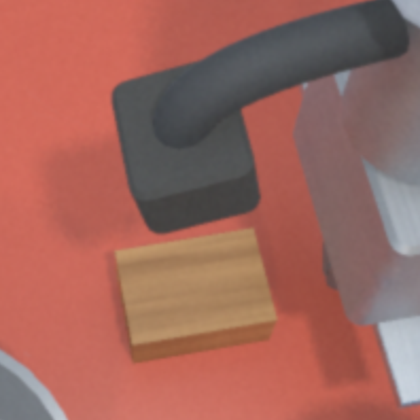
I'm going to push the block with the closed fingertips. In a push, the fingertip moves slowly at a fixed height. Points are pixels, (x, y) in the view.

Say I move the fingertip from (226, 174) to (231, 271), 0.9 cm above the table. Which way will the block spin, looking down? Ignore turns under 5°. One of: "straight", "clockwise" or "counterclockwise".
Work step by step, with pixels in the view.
In the view, it goes mostly down.
The center of mass is at (192, 296).
The push's line passes right of the center of mass.
Pushing down, right of the center of mass, turns it clockwise.
Answer: clockwise
